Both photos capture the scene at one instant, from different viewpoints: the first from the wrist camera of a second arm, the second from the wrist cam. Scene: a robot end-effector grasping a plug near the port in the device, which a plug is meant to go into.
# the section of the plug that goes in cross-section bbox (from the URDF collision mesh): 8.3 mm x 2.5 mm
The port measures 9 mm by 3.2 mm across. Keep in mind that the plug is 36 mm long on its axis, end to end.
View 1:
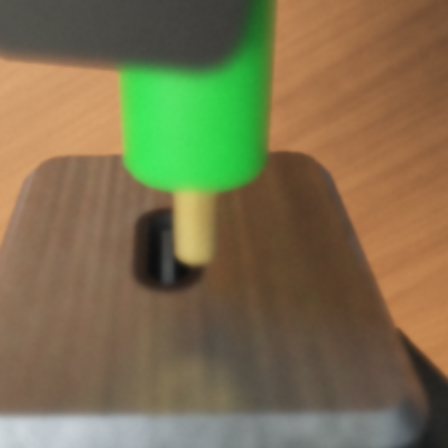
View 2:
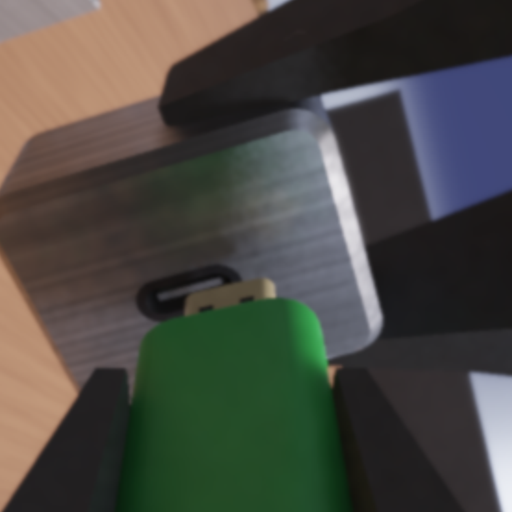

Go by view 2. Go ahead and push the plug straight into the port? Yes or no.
No. Roll the plug 2.4° counterclockwise, as seen from its back end. Shift the plug 0.39 cm left and 0.35 cm to the far side. Then push it straight in.
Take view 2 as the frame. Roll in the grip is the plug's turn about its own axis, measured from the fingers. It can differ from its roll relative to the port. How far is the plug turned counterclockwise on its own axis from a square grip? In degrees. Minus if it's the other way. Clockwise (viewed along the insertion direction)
15.3
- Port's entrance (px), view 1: [167, 246]
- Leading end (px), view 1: [195, 228]
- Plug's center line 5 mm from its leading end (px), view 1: [195, 161]
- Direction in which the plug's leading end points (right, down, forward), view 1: [0.02, 0.86, 0.51]
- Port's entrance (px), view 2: [189, 294]
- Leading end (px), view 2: [229, 294]
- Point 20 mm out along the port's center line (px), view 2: [178, 445]
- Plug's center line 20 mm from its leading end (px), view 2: [231, 463]
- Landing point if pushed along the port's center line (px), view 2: [229, 265]
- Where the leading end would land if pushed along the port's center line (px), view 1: [195, 286]
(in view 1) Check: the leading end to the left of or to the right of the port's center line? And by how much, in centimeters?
Right, 0.20 cm
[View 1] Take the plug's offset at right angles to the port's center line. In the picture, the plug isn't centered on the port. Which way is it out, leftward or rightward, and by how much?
Rightward, 2.0 mm
